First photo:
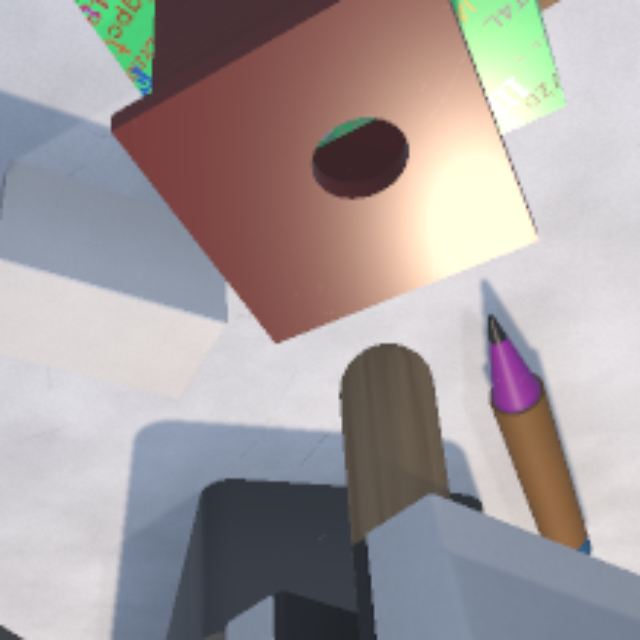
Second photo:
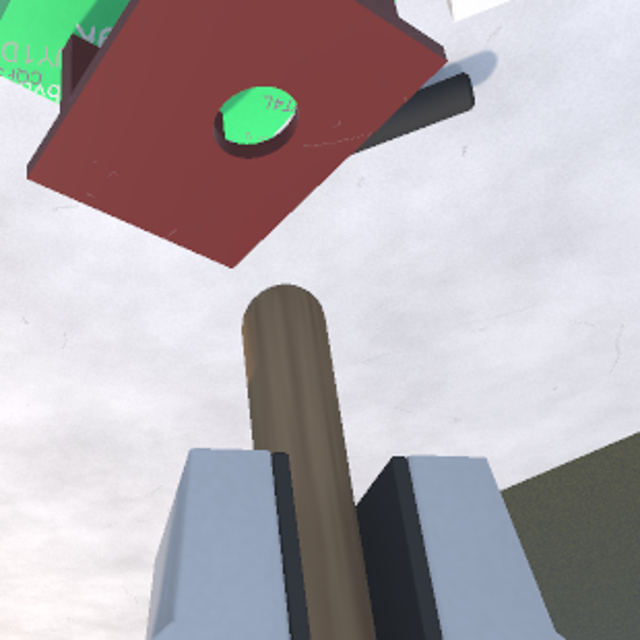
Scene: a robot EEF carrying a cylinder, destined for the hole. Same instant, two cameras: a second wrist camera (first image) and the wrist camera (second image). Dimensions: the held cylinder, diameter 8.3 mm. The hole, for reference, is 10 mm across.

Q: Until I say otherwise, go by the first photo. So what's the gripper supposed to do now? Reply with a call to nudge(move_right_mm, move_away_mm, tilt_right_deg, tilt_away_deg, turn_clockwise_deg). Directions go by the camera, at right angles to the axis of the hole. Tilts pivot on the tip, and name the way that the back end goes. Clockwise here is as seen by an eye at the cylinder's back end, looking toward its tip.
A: nudge(-0.1, 0.2, 0, 0, 0)
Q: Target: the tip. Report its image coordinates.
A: (382, 355)
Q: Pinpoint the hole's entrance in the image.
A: (359, 159)
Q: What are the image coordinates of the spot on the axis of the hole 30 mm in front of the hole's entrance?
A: (385, 388)
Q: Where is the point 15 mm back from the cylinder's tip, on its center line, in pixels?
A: (398, 494)
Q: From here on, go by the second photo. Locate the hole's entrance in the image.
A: (255, 124)
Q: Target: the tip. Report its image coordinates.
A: (279, 295)
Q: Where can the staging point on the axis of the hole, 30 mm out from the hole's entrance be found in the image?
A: (280, 322)
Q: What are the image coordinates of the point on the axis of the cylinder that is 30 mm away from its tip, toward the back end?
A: (312, 559)
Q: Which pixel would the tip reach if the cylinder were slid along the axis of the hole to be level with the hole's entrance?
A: (257, 123)
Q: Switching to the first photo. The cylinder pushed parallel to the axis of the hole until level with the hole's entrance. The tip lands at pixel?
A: (360, 158)
